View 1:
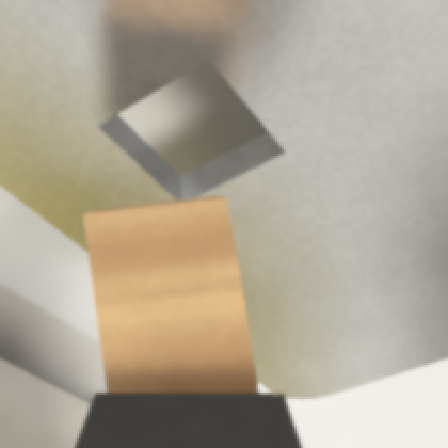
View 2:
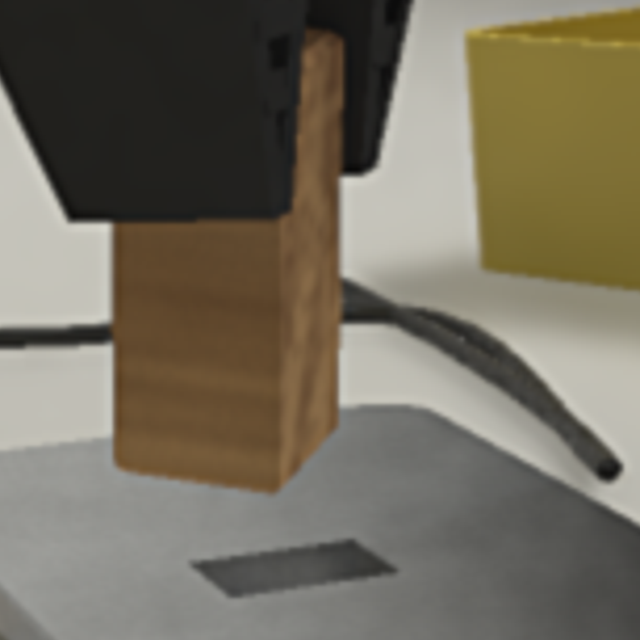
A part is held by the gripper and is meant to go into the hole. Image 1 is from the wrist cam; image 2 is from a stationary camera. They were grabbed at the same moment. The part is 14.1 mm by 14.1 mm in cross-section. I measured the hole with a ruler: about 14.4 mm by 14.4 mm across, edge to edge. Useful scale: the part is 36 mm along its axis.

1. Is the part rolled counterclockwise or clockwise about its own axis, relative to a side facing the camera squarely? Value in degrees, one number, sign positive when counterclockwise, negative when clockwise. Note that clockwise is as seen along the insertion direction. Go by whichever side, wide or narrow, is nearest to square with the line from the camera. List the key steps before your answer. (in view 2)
Across its tip, its midline runs from (157, 443) to (300, 464)
Square to the camera, that would run from (151, 455) to (305, 453)
So it's rolled about 21° clockwise
Answer: -21
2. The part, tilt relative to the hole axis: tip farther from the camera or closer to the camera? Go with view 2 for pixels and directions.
Farther
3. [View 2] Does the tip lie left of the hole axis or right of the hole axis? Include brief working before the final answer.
Tip at (228, 454), hole at (293, 567)
Gap along the axis ≈ 10.4 mm
Pushed straight in, it lands at (239, 575)
Its miss has a component of 55.1 px left
Scale that way ≈ 12.23 px/mm
Offset = 55.1 / 12.23 = 4.5 mm
Answer: Left
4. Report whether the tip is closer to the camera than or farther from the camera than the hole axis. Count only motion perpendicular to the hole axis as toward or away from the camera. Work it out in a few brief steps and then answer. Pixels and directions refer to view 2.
View 2: tip at (228, 454), hole at (293, 567)
View 1: tip at (157, 234), hole at (193, 139)
Let g be the gap along the axis, d the offset away from view 2's camera, and s the offset to the right in view 2
s ≈ -4.5 mm
In view 2 it looks 9.8 mm out along the axis: 0.97 g + 0.23 d = 9.8
In view 1 it looks 9.3 mm out along the axis: 0.71 g - 0.64 d - 0.28 s = 9.3
Solving: g = 10.4 mm, d = -1.1 mm
Answer: Closer
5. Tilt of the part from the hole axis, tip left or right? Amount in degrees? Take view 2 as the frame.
4° left
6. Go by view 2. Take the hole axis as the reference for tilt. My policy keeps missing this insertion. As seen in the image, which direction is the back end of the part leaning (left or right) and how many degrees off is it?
Right, 4 degrees
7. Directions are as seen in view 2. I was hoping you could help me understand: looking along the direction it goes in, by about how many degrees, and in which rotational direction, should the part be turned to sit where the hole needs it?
36° counterclockwise
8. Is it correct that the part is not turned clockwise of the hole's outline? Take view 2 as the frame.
No
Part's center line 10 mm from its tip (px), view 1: (170, 323)
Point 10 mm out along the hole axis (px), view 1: (192, 215)
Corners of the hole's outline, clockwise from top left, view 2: (187, 563), (353, 538), (401, 572), (230, 598)
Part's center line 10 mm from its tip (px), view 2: (228, 343)
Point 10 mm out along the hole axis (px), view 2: (284, 451)
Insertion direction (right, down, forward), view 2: [0.03, 0.98, 0.20]
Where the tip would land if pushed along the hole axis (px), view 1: (159, 157)
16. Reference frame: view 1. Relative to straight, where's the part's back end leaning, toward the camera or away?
It's leaning away from the camera.
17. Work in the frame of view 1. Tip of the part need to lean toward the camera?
No
